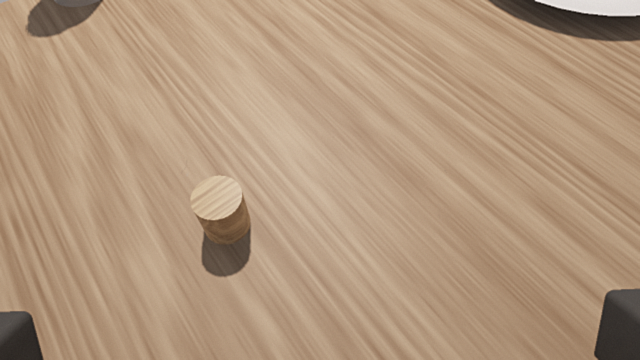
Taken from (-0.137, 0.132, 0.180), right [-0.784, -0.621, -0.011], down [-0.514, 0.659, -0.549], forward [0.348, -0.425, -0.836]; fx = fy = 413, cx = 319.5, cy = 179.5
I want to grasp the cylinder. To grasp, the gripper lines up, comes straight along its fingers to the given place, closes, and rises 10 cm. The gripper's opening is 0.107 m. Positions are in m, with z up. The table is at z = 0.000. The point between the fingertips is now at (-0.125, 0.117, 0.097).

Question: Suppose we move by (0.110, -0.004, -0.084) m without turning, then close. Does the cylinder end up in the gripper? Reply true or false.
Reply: true
